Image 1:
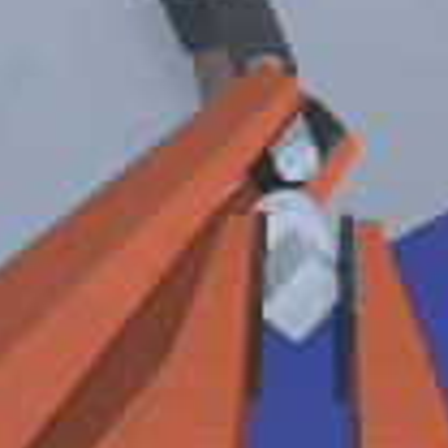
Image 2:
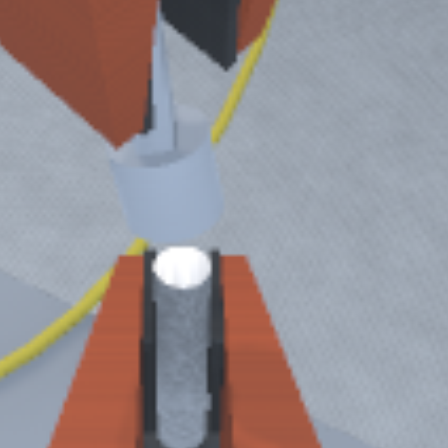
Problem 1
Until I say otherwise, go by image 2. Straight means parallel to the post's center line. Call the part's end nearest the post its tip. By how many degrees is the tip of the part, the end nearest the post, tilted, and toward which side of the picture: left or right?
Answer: 10.8° to the right

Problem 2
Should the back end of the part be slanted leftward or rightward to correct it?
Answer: It should be slanted rightward.

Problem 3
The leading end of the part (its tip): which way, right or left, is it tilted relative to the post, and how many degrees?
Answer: Right, 10.8°

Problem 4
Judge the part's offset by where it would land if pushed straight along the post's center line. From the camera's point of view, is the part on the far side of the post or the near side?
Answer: The near side

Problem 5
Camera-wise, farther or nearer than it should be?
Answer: Nearer

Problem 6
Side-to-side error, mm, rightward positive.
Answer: -1.0 mm

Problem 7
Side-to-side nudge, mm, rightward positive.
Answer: 1.0 mm

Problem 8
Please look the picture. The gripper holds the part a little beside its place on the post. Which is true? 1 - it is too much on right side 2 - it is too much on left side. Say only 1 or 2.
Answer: 2
